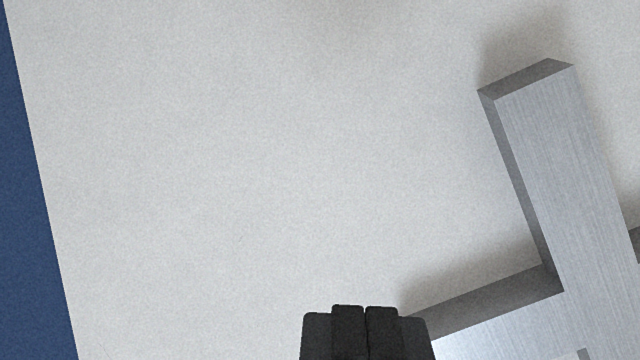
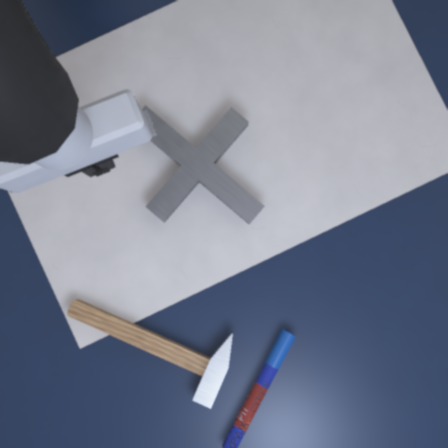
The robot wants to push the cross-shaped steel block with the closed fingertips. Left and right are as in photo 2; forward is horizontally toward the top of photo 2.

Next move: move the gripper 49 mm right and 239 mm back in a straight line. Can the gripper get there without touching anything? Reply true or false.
true
